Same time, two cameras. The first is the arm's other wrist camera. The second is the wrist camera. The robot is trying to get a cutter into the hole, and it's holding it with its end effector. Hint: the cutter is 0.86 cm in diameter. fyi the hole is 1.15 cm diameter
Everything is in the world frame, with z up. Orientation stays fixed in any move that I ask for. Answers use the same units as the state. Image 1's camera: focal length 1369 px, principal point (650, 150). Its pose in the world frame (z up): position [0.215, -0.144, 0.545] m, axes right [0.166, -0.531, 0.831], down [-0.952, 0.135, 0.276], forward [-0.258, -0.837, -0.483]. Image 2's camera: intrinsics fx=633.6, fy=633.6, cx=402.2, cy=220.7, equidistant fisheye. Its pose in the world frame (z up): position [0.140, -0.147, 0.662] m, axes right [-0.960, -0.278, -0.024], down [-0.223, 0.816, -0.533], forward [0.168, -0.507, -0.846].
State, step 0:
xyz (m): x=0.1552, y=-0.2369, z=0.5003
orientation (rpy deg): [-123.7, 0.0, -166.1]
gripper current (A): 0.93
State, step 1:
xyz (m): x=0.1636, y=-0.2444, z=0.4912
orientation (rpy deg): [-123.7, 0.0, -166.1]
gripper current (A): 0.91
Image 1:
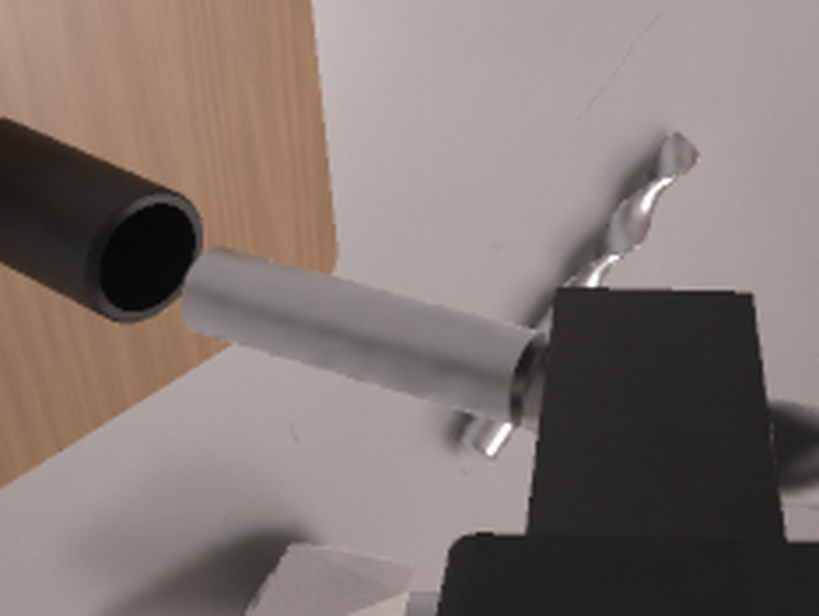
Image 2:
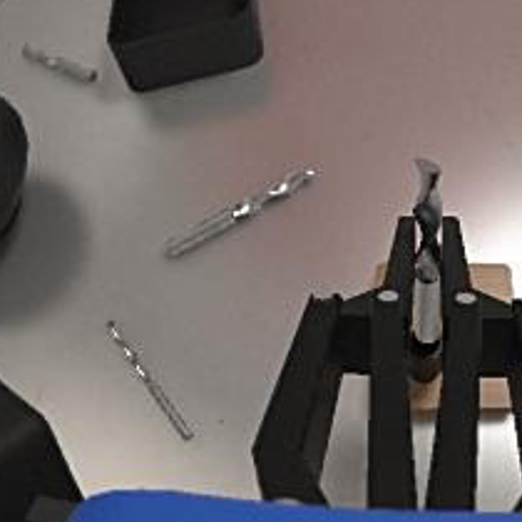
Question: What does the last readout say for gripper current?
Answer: 0.91 A
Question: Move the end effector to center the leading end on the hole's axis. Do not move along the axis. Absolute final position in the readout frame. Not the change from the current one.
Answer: x=0.1644, y=-0.2436, z=0.4912
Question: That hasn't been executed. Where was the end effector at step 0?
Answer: x=0.1552, y=-0.2369, z=0.5003
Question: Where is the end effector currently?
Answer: x=0.1636, y=-0.2444, z=0.4912
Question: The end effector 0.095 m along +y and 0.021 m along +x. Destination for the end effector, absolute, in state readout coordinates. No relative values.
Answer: x=0.1846, y=-0.1494, z=0.4912
